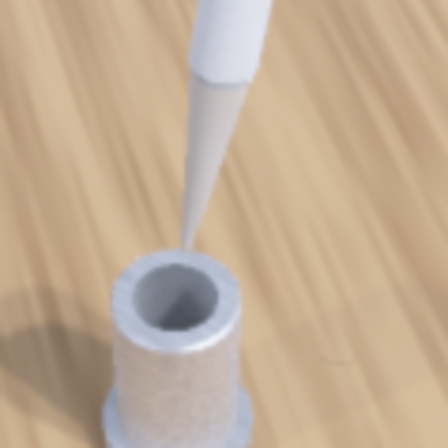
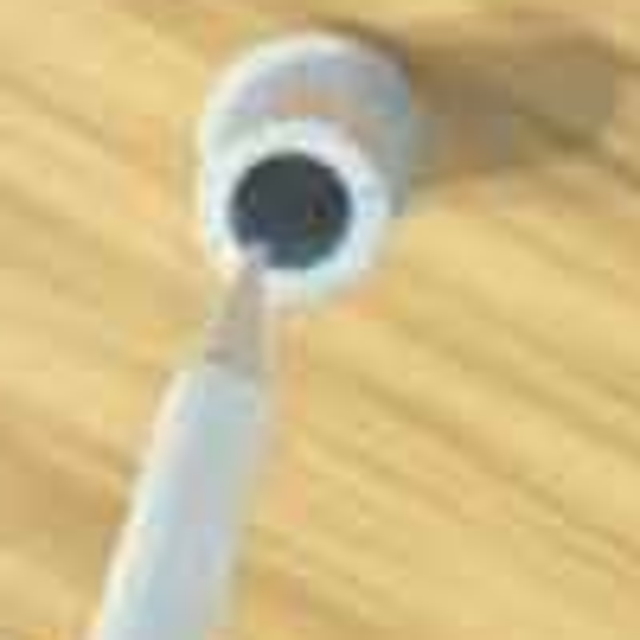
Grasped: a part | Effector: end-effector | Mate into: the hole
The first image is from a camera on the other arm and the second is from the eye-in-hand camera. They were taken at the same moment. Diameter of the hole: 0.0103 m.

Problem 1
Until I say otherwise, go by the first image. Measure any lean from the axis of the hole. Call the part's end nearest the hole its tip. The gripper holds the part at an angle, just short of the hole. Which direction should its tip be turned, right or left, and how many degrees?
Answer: Right, 8 degrees
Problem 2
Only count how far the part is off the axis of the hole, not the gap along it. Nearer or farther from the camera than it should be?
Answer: nearer
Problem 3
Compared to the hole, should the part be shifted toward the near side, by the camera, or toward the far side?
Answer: Toward the far side, 1.2 mm.
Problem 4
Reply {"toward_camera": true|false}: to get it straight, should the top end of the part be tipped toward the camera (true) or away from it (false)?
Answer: {"toward_camera": true}
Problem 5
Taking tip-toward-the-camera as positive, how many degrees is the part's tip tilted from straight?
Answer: 6 degrees
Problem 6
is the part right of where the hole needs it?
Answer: yes
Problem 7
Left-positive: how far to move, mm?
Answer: 1.4 mm
